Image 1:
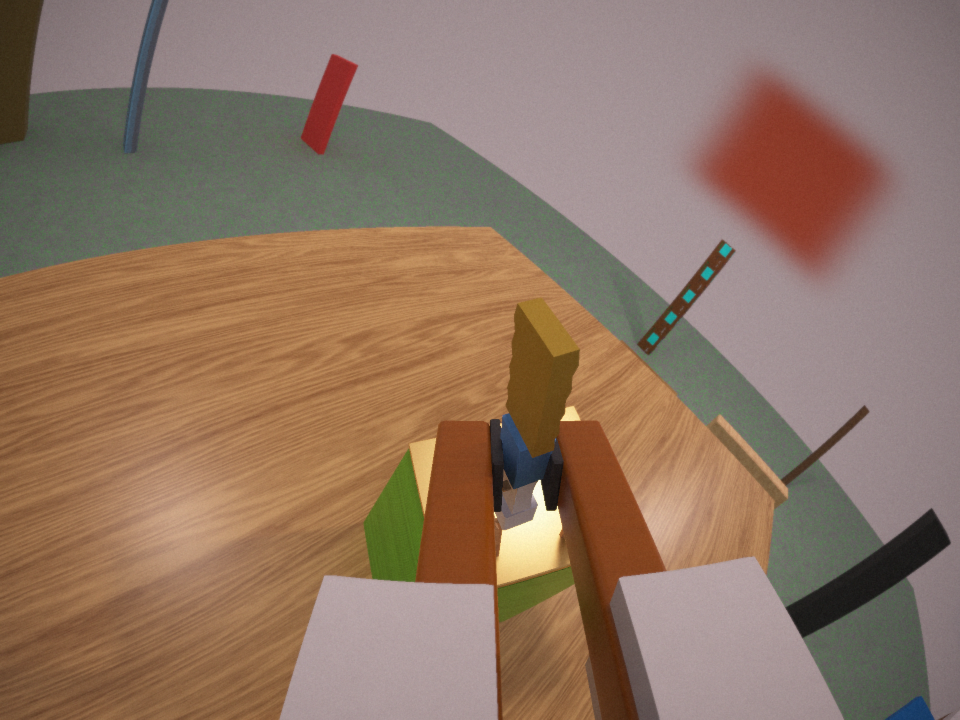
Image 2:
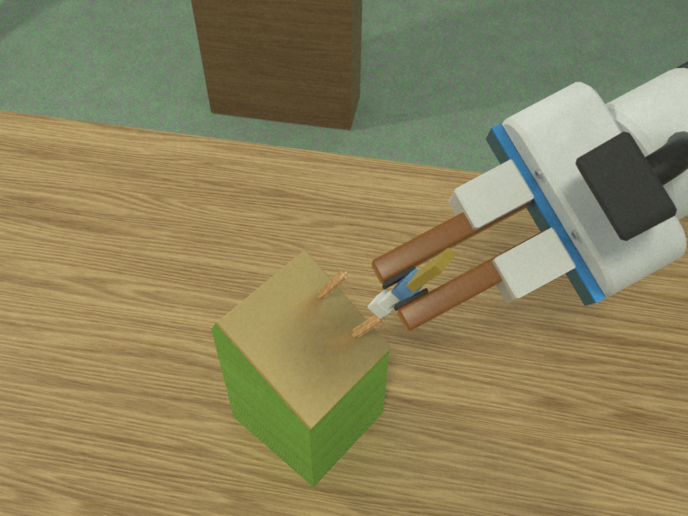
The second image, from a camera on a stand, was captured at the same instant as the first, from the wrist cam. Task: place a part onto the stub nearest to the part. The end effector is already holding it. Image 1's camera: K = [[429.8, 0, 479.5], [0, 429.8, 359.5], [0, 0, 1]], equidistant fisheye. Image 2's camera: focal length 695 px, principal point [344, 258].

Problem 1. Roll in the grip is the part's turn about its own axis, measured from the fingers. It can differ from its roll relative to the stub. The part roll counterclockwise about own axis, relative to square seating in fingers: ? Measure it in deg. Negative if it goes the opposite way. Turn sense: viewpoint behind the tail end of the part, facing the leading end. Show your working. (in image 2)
Across its leading end, its midline runs from [371, 301] to [385, 313]
Square in the fingers, that would run from [374, 299] to [382, 315]
So it's rolled about 21° counterclockwise
Answer: 21

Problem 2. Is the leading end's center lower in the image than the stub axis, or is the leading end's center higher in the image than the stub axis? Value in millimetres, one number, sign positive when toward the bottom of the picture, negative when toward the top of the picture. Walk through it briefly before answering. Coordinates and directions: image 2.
Leading end at [378, 307], stub at [381, 316]
Gap along the axis ≈ 4.1 mm
Pushed straight on, it lands at [375, 309]
Its miss has a component of 7.0 px toward the top of the picture
Scale that way ≈ 1.78 px/mm
Offset = 7.0 / 1.78 = 3.9 mm
Answer: -3.9

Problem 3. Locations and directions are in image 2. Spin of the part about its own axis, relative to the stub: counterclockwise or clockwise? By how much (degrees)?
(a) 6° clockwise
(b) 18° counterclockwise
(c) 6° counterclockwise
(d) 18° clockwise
c

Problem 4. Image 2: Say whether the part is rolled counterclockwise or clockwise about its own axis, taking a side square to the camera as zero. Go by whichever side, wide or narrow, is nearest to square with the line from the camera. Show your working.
Across its leading end, its midline runs from [371, 301] to [385, 313]
Square to the camera, that would run from [373, 299] to [383, 314]
So it's rolled about 13° counterclockwise
Answer: counterclockwise

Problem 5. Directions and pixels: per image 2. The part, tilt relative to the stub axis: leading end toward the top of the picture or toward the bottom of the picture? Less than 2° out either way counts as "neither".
neither

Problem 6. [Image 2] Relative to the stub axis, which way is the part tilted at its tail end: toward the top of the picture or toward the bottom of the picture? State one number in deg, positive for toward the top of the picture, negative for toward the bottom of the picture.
1

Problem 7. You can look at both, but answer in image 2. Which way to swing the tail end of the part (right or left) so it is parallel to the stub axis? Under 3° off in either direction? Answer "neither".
neither

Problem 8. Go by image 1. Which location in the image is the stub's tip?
[493, 520]

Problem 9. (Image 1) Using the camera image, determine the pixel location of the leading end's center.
[511, 511]

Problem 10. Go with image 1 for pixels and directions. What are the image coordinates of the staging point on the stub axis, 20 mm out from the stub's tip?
[495, 492]

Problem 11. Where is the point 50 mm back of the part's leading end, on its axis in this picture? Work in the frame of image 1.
[531, 415]

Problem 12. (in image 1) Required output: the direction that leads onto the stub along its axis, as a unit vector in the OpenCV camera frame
[0.00, 0.68, 0.73]

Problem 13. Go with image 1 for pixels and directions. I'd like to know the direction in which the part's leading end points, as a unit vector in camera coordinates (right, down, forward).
[-0.01, 0.67, 0.74]

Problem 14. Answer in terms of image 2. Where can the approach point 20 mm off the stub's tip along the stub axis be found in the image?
[397, 307]

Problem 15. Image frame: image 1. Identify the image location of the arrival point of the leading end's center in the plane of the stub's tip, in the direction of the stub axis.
[511, 516]

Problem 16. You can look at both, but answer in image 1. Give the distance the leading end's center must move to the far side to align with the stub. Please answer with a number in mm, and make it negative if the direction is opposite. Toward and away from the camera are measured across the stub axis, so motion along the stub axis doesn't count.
-1.9

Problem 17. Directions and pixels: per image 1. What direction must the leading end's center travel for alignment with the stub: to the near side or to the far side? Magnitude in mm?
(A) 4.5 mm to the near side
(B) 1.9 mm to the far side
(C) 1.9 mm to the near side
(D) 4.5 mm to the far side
C
